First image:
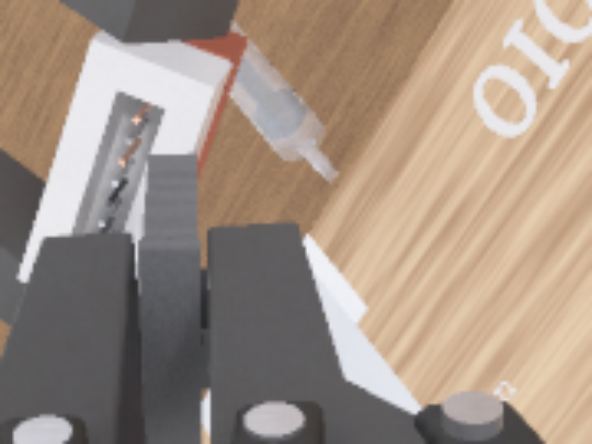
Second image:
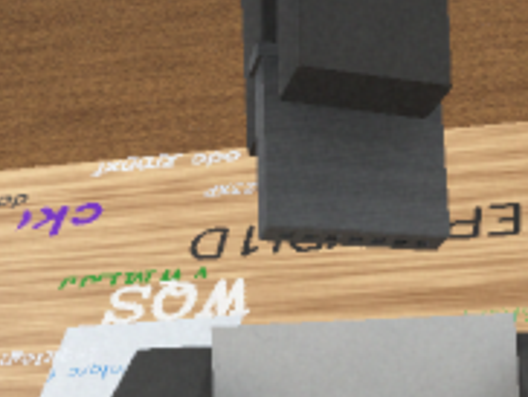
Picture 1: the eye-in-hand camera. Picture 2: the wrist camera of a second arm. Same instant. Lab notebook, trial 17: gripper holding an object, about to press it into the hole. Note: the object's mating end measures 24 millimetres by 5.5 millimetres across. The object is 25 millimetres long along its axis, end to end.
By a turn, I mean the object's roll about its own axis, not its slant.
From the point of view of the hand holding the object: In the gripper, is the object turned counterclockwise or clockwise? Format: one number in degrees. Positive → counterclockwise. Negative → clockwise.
-3
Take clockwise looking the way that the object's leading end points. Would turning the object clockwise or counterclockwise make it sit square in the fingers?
counterclockwise
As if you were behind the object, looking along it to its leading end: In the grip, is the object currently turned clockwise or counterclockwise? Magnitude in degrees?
clockwise, 3°
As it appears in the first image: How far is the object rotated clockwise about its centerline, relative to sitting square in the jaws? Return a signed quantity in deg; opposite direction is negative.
3
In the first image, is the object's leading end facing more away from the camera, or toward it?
away
